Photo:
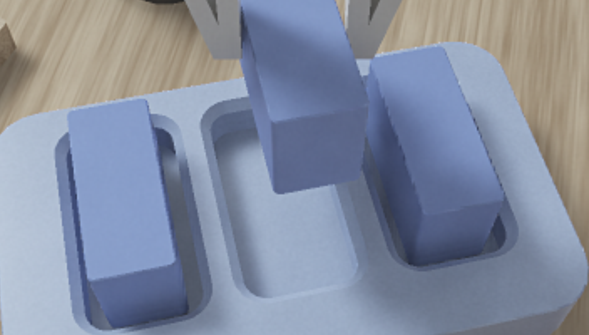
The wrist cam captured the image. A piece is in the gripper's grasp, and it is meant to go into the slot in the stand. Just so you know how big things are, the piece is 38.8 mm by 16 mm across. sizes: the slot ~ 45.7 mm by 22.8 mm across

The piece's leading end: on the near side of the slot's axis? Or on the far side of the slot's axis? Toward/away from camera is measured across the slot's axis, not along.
far side
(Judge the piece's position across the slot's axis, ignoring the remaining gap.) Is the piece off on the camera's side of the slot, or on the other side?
the other side
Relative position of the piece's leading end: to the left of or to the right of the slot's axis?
right
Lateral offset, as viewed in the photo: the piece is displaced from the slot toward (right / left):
Right
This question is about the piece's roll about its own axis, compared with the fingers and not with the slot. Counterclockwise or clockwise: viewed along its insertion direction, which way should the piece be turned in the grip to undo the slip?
It should be turned clockwise in the grip.
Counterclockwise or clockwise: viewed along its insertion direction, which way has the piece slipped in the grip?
It has slipped counterclockwise in the grip.
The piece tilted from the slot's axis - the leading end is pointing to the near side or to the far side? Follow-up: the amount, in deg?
0°
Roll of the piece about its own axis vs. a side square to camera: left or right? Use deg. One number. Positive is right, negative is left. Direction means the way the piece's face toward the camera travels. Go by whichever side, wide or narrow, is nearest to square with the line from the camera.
13
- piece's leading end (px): [294, 103]
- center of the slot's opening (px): [280, 188]
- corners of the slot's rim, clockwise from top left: [205, 111], [309, 92], [363, 274], [247, 298]
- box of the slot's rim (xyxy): [205, 92, 363, 298]
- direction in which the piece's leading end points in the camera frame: [0.00, 0.46, 0.89]
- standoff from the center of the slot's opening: 19 mm
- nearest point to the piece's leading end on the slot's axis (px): [279, 132]
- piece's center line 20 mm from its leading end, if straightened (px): [294, 25]
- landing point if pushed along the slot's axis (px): [294, 161]
